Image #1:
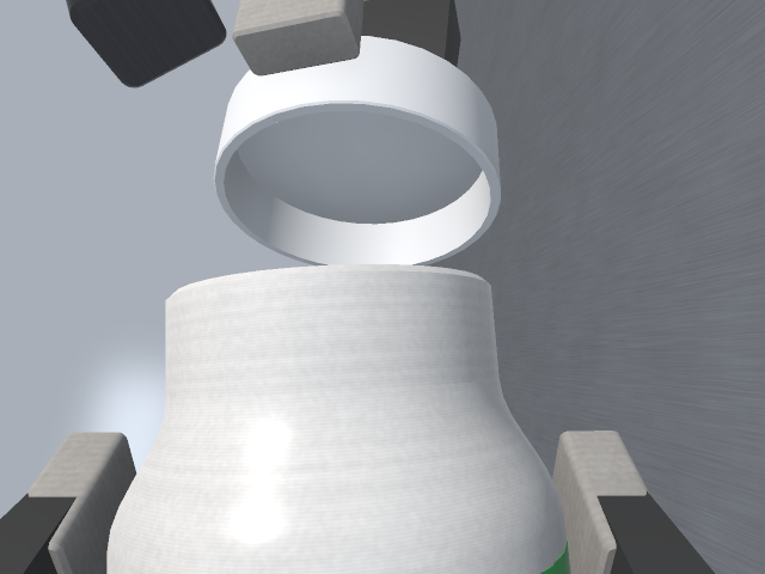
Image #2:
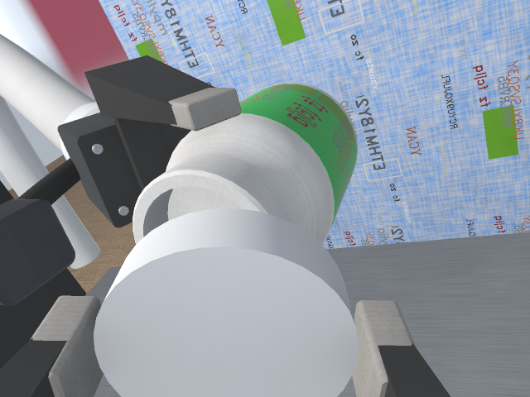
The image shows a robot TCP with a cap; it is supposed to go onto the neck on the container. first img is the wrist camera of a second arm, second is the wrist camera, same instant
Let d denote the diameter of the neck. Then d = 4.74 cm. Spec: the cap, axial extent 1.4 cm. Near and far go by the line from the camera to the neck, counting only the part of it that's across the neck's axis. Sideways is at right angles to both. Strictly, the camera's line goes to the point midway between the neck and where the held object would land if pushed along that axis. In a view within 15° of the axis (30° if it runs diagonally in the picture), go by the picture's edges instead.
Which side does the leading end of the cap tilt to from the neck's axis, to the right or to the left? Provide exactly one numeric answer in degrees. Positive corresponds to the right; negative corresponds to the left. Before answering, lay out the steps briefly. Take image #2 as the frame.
Leading end at (232, 306)
10 mm back along its center line: (228, 340)
If it were straight, that would be at (212, 338)
The difference has a component of 14.0 px to the right
At about 4.85 px/mm, that's 14.0 / 4.85 = 2.9 mm
Its tail end leans asin(2.9 / 10) = 17° that way, so its leading end points to the left
Answer: -17
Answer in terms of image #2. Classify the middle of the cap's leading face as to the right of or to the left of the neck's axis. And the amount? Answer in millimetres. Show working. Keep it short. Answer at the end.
Leading end at (232, 306), neck at (203, 250)
Gap along the axis ≈ 18.5 mm
Pushed straight on, it lands at (259, 262)
Its miss has a component of 52.4 px to the right
Scale that way ≈ 3.66 px/mm
Offset = 52.4 / 3.66 = 14.3 mm
Answer: right, 14.3 mm
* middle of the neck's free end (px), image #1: (332, 294)
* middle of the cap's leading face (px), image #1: (357, 205)
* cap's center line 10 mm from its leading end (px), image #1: (360, 162)
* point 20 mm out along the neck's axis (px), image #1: (326, 167)
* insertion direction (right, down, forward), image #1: [0.06, 0.99, -0.16]
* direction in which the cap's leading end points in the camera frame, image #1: [-0.04, 0.89, -0.46]
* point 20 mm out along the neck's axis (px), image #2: (164, 294)
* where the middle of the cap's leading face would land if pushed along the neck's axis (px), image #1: (363, 305)
